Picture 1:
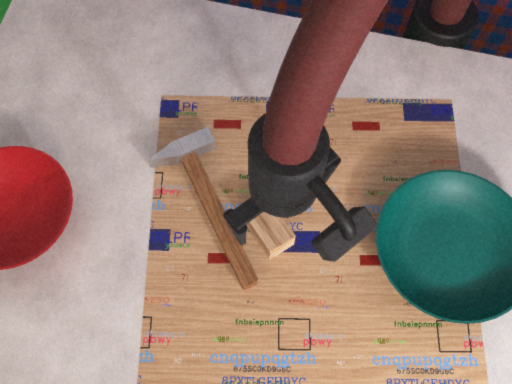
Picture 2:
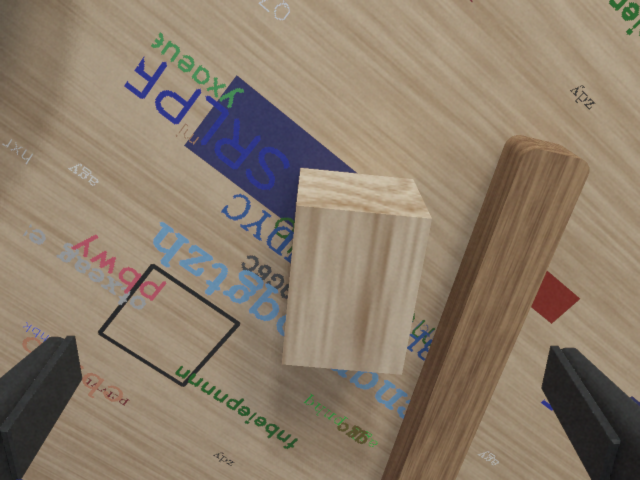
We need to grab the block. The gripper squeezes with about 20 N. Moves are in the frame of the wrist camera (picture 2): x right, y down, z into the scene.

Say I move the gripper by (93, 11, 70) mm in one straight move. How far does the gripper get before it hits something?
About 66 mm
